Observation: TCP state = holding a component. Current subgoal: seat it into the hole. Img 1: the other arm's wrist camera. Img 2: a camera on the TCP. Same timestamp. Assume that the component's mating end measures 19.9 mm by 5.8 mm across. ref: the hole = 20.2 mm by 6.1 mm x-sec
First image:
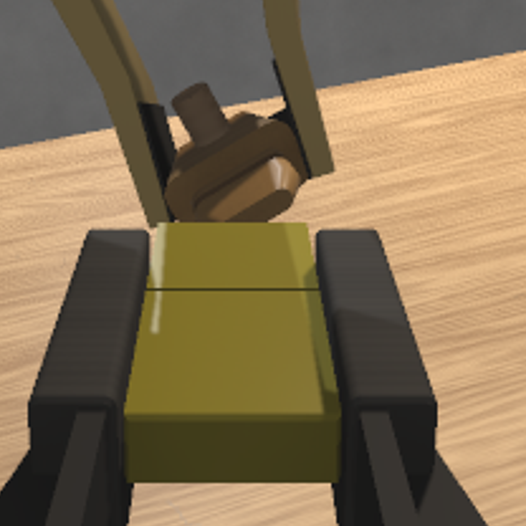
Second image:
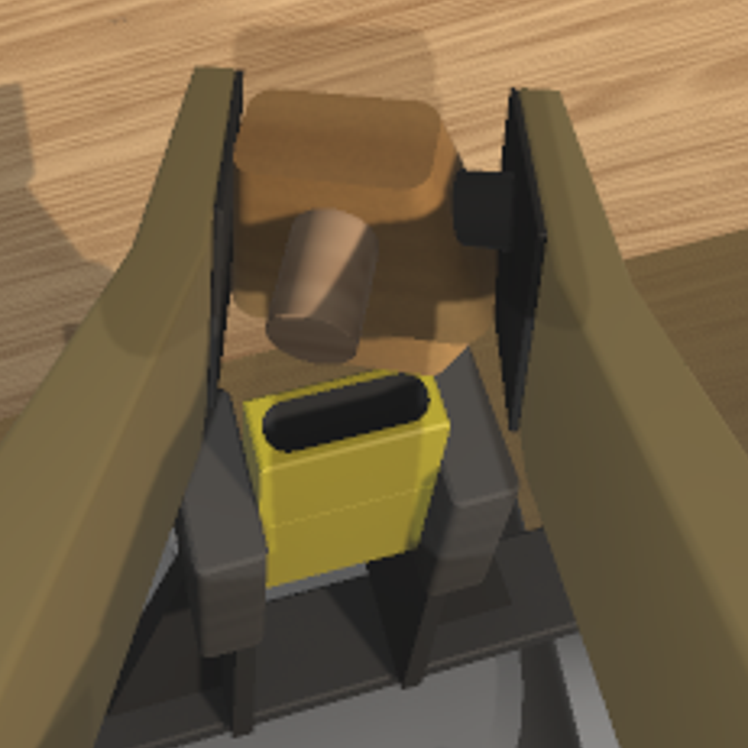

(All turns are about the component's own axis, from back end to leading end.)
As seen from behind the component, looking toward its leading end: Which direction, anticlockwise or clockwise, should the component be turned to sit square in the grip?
anticlockwise
